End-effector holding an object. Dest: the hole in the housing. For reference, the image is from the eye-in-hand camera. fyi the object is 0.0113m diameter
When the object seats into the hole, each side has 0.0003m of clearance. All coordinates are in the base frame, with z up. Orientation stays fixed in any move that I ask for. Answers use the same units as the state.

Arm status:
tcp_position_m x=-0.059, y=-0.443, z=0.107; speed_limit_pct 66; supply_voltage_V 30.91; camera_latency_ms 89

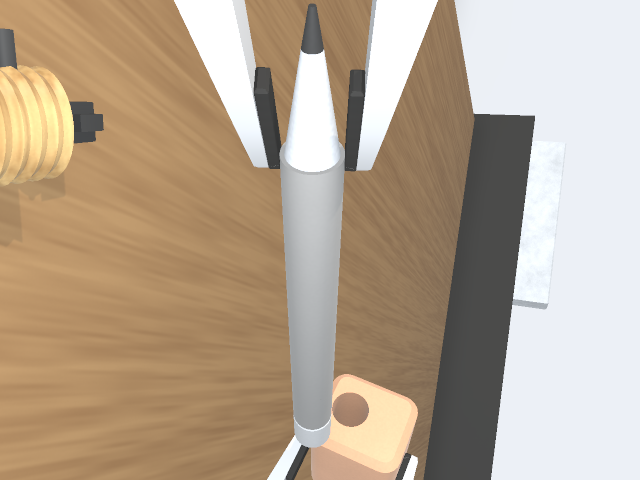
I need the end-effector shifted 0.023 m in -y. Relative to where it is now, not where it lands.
x=0.000, y=-0.023, z=0.000
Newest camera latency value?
89 ms
